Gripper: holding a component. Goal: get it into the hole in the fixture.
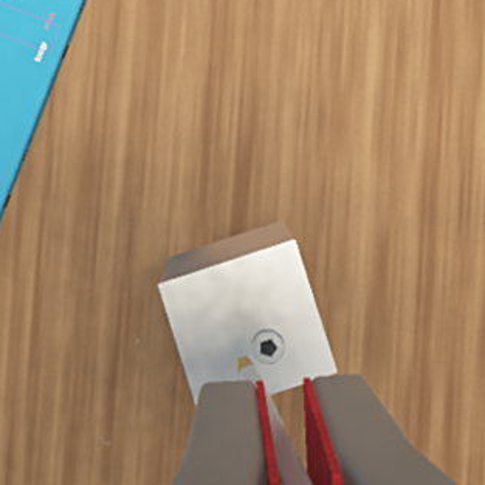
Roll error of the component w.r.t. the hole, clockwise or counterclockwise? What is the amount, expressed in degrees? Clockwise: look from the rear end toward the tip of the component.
Counterclockwise, 1 degree
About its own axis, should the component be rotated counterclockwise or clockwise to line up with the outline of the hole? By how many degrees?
Clockwise, 1 degree
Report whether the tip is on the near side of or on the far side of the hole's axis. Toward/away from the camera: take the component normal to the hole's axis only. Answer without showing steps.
Near side
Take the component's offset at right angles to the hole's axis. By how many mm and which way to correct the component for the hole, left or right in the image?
6.6 mm right
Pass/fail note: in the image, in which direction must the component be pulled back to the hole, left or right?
Right
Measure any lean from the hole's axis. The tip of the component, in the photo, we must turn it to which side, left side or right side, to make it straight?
right
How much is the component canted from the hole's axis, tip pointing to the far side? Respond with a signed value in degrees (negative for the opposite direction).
4
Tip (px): x=244, y=363
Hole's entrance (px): x=268, y=348
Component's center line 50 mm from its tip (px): x=289, y=471
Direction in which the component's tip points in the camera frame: [-0.12, 0.12, 0.99]
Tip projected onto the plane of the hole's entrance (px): x=242, y=346
